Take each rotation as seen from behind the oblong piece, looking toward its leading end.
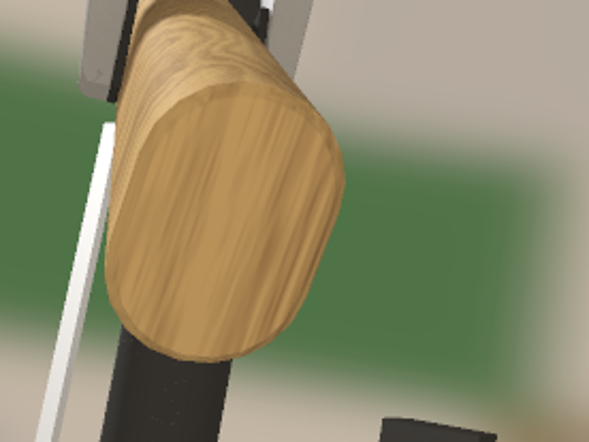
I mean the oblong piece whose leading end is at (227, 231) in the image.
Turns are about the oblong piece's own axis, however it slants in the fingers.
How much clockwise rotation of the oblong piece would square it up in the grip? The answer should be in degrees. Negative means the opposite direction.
5
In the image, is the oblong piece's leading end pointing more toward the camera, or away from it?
toward
